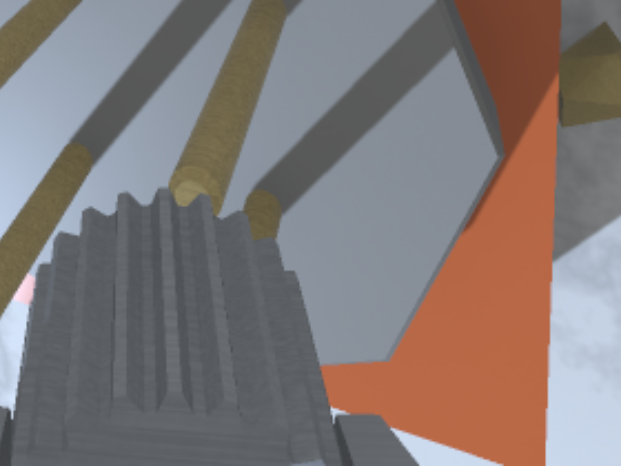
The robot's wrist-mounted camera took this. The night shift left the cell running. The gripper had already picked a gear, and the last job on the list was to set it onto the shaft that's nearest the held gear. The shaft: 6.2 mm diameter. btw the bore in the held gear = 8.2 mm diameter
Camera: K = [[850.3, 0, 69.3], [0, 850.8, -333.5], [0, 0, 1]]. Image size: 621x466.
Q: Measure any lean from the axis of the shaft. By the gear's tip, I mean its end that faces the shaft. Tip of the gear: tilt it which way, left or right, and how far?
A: 17° to the right

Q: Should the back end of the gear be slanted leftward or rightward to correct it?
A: It should be slanted leftward.

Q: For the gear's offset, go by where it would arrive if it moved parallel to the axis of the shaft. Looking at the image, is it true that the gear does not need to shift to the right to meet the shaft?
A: Yes
